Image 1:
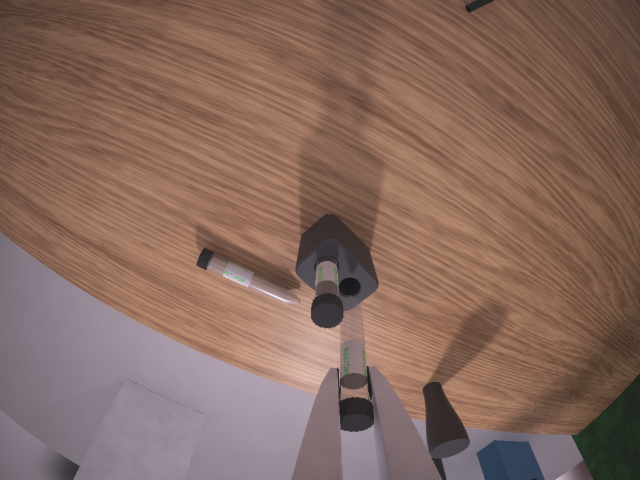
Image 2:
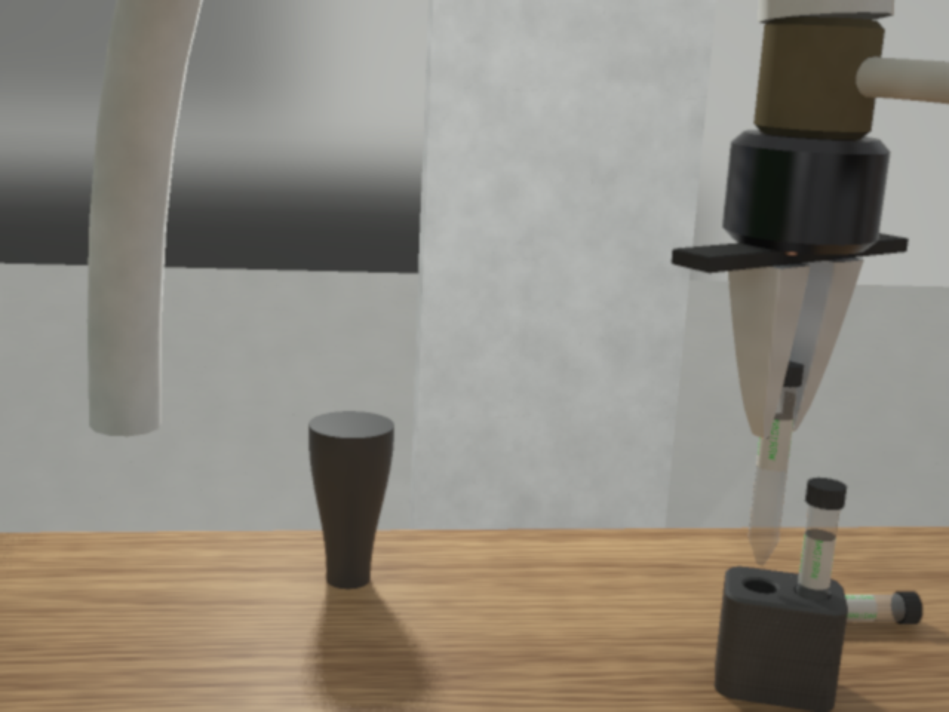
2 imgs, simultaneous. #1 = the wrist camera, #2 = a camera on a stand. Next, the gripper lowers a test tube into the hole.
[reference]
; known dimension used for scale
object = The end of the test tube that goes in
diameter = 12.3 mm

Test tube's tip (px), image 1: [350, 297]
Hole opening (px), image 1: [349, 287]
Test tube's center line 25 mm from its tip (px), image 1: [351, 325]
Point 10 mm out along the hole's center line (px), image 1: [350, 296]
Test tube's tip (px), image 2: [760, 564]
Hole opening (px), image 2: [760, 585]
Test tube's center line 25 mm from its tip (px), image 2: [767, 506]
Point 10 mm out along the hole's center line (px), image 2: [763, 562]
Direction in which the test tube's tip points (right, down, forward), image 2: [-0.06, 0.98, 0.20]
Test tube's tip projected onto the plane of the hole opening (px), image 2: [758, 583]
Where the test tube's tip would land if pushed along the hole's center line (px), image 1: [349, 289]
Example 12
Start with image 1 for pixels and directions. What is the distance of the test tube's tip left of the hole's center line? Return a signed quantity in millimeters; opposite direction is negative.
0.2
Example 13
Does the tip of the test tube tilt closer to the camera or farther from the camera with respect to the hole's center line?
Closer
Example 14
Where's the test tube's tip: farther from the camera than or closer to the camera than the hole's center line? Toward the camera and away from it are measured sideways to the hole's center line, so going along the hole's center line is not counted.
Farther
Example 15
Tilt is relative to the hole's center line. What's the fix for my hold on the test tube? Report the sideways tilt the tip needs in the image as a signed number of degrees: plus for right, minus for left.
-3°
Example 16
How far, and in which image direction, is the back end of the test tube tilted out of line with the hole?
3° to the left
